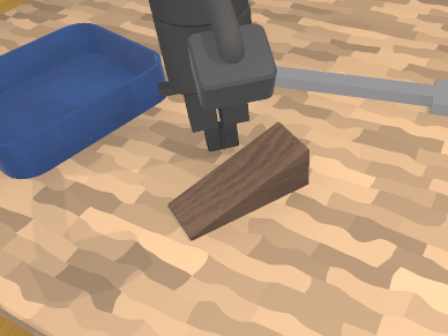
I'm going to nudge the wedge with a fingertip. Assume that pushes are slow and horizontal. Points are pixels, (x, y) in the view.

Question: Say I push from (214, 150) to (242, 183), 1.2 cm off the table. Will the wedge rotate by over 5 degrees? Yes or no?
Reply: Yes
